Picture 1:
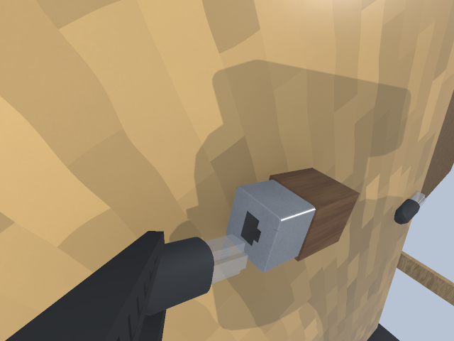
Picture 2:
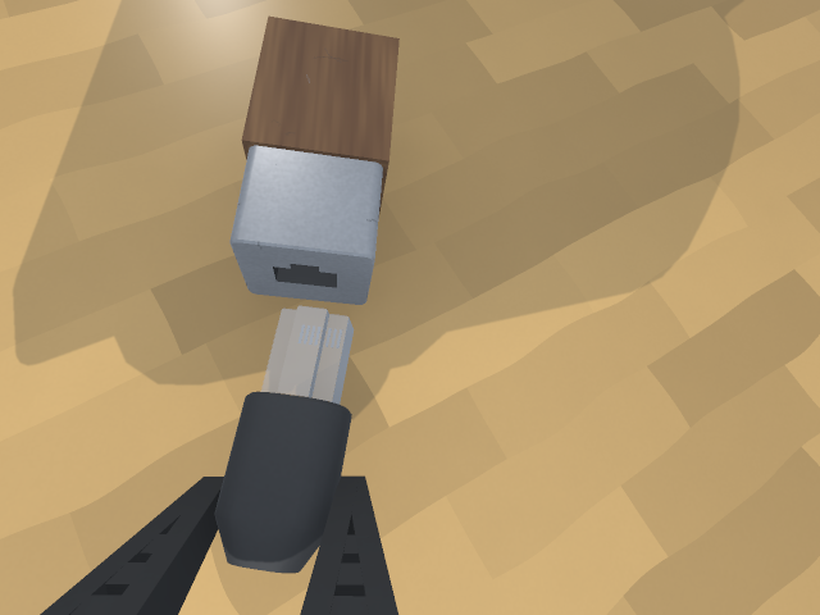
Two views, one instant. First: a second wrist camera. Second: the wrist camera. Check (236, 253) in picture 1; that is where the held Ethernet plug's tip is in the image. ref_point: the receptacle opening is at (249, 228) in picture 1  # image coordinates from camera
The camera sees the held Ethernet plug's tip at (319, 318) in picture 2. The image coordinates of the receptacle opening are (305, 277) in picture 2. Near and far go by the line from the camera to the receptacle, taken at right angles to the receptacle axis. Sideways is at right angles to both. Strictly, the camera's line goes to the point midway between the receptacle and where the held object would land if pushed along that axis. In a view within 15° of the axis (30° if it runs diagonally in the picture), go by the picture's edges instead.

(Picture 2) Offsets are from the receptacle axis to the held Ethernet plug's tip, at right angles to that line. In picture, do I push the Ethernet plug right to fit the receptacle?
No
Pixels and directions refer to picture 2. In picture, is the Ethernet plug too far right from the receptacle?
Yes
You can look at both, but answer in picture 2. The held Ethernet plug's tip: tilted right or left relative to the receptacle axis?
Right
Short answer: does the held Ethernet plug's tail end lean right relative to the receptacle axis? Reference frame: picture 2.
No
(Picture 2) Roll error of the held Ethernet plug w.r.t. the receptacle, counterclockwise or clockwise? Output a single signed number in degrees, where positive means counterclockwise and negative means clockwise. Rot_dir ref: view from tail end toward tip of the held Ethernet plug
+10
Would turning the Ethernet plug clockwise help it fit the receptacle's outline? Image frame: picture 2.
Yes.
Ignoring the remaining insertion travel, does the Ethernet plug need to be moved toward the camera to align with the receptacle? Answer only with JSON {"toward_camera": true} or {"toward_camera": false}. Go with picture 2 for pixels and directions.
{"toward_camera": false}
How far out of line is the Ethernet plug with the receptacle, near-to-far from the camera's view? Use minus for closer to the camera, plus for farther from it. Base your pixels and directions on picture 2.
-5.8 mm
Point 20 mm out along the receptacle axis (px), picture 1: (205, 243)
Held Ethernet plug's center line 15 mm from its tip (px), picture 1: (200, 264)
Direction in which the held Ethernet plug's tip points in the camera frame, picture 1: [0.76, -0.04, 0.64]
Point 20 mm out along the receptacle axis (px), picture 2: (291, 380)
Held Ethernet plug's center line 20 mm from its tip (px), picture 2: (293, 434)
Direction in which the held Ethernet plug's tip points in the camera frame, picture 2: [0.14, -0.92, 0.37]
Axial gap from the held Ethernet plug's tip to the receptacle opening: 9.8 mm
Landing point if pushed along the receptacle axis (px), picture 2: (325, 267)
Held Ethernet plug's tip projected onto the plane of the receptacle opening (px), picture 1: (256, 245)
